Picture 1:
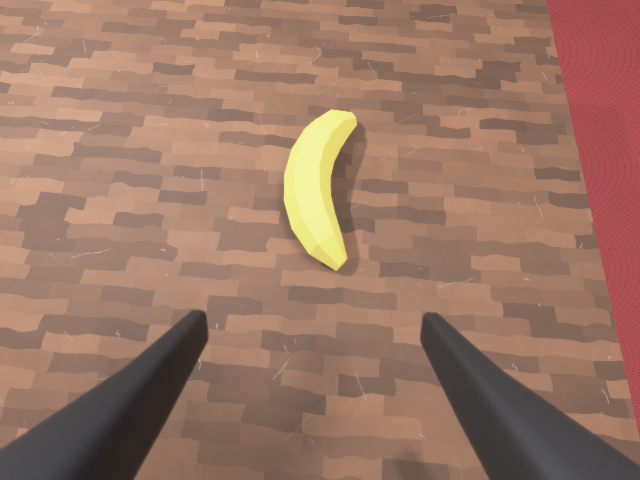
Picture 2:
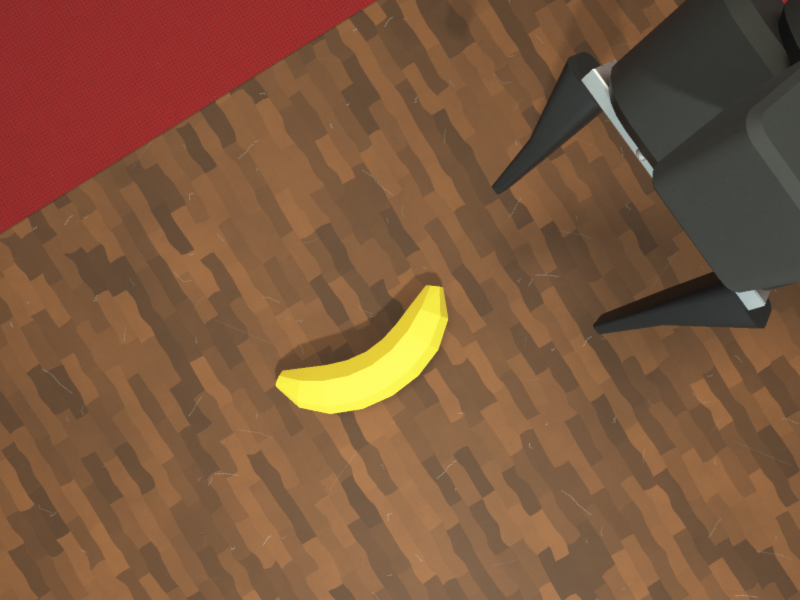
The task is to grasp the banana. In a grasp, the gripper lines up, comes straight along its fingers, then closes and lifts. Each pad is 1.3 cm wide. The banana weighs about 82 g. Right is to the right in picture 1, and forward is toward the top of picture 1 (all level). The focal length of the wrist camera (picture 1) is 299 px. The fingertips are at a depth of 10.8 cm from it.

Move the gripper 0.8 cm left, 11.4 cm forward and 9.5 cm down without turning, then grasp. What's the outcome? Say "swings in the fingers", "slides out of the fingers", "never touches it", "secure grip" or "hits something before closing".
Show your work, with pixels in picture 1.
Open fingertips: (256, 176) and (355, 178)
Their height above the table: 1.1 cm
Way in: clear.
The fingers overlap it by 2.8 cm from their tips.
Width at the pads: 3.5 cm
Once gripped, the pads press on it about 5° from head-on.
Weight: about 82 g
Center of mass: (317, 177)
The pads can hold that.
Answer: secure grip

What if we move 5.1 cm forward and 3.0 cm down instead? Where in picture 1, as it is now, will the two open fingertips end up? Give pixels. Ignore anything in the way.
(239, 222) and (390, 223)

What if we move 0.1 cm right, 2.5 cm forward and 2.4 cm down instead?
(233, 270) and (399, 272)
